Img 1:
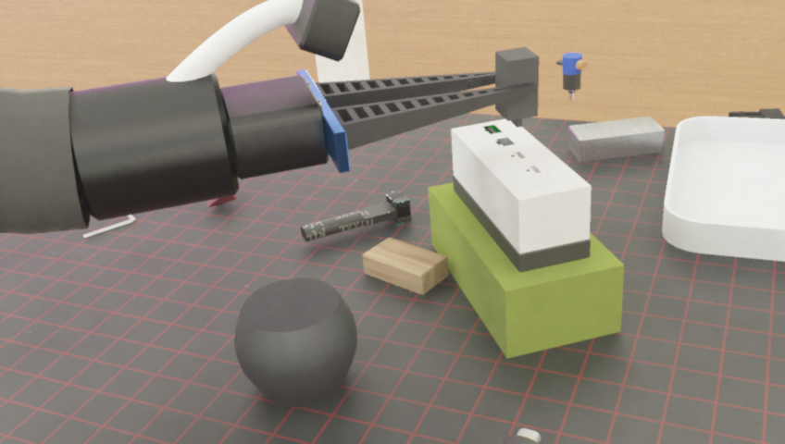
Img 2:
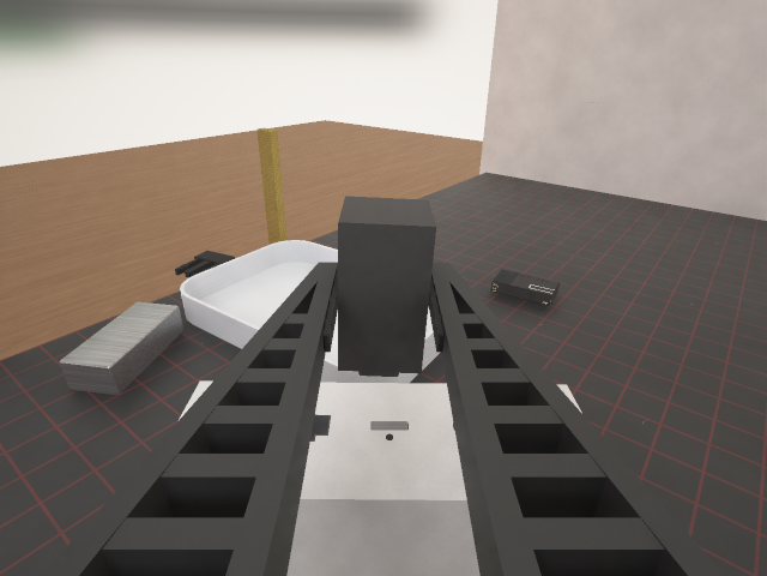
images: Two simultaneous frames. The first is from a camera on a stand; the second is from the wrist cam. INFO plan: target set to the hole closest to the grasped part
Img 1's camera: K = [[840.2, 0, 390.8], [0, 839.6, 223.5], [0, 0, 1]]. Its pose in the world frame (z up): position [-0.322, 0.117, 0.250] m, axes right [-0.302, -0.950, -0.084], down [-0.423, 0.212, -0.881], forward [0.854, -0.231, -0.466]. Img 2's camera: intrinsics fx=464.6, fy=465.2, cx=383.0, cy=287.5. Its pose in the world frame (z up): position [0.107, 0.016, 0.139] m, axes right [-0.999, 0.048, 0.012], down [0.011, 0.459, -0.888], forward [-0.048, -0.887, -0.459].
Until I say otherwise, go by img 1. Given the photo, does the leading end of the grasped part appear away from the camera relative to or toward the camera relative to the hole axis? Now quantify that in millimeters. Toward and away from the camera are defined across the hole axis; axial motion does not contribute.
2.6 mm away
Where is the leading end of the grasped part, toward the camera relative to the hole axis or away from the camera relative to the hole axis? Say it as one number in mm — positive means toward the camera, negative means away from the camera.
-2.6
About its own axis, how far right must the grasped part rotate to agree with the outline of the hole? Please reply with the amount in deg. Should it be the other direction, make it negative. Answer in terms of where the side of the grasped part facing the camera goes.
0.0
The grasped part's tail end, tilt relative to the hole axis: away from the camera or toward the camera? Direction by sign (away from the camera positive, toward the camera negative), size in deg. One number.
-1.7
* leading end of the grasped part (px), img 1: [516, 124]
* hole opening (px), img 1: [519, 155]
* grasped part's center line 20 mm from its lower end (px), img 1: [516, 92]
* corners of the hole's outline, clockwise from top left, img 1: [513, 152], [519, 151], [526, 157], [520, 158]
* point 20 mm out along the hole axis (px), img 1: [519, 123]
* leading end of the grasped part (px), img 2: [378, 372]
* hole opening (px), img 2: [389, 425]
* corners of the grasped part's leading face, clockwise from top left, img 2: [359, 368], [397, 369], [397, 377], [359, 375]
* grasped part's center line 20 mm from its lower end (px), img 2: [382, 303]
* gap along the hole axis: 18.6 mm
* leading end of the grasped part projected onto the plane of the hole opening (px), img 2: [378, 427]
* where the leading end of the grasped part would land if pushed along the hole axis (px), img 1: [516, 153]
